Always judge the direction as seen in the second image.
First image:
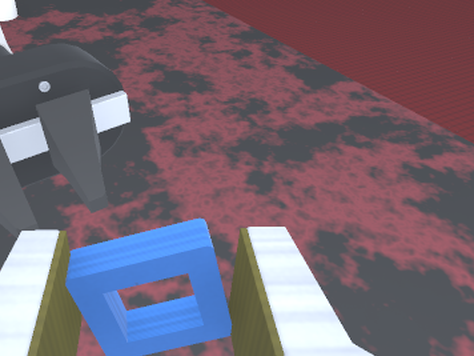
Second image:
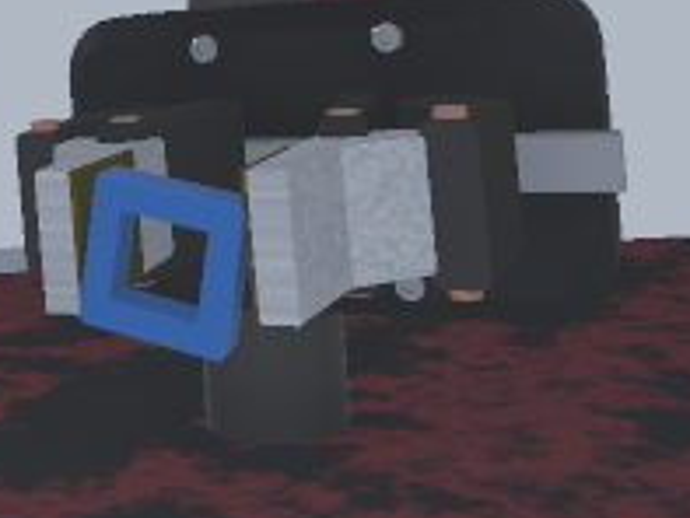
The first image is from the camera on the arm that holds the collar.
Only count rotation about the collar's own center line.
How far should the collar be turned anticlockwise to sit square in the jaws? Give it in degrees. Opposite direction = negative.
13.7

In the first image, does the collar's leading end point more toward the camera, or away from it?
away

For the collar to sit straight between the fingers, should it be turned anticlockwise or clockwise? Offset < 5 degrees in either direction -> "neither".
anticlockwise
